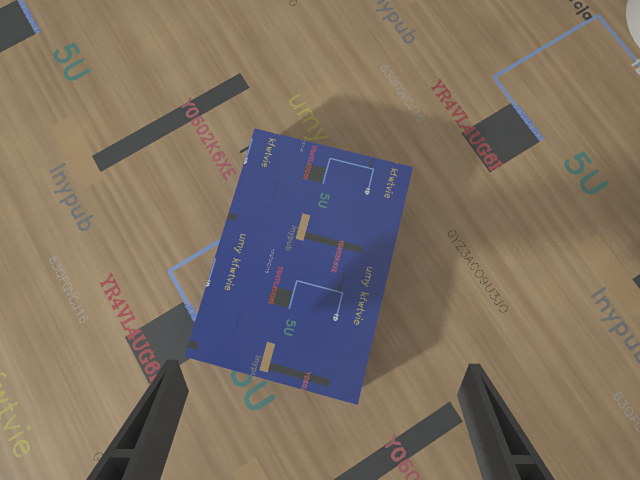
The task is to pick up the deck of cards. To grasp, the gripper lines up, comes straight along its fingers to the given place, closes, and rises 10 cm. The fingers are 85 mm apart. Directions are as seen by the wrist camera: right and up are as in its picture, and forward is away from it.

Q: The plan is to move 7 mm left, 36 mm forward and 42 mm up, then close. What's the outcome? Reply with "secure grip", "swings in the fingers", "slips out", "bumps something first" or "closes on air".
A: secure grip
